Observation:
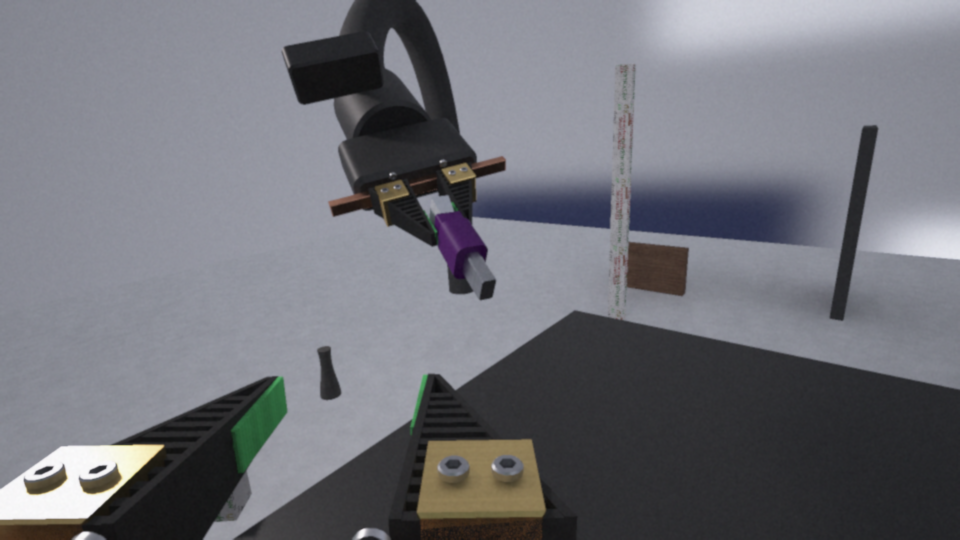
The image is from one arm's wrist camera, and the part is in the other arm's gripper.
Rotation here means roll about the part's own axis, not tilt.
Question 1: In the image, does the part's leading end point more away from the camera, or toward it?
toward
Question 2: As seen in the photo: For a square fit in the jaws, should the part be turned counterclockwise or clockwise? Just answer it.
counterclockwise
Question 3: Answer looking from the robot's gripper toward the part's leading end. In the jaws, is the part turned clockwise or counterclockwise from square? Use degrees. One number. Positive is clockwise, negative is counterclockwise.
-11
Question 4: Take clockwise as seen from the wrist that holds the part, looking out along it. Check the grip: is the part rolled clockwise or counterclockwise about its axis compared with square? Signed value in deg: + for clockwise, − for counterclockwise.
-11
